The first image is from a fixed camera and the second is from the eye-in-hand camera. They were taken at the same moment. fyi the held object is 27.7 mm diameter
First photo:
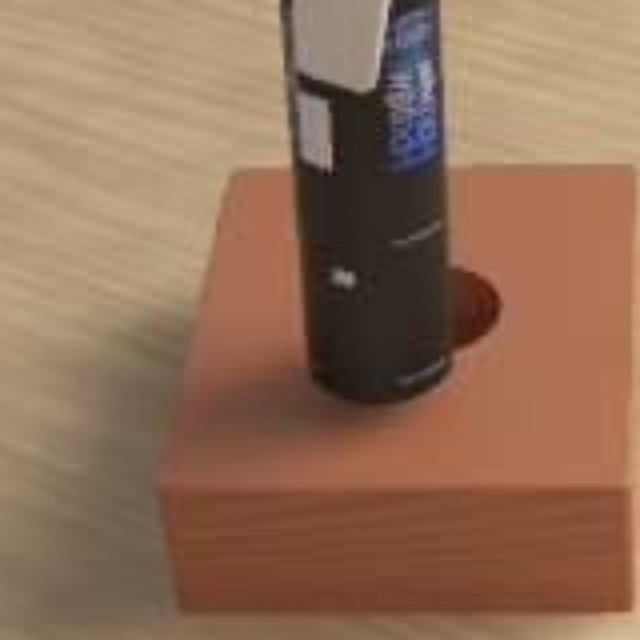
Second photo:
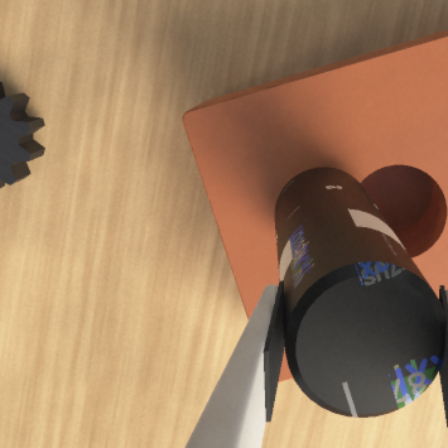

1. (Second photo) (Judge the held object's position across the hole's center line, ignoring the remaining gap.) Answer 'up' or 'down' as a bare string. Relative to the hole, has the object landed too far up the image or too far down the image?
up
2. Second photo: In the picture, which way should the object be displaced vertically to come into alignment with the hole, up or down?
Down
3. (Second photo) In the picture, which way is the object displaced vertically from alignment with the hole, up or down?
Up
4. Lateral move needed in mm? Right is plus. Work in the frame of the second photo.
22.1 mm
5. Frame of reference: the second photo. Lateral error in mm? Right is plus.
-22.1 mm
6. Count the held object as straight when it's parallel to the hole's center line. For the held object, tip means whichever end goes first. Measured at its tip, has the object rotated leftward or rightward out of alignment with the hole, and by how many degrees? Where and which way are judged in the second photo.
Leftward, 5.2°
